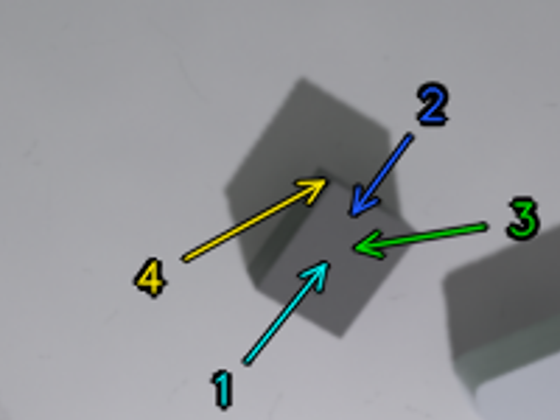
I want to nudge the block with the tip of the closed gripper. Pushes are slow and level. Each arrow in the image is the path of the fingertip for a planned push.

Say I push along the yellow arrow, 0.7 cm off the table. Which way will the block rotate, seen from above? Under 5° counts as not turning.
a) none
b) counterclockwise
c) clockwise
c
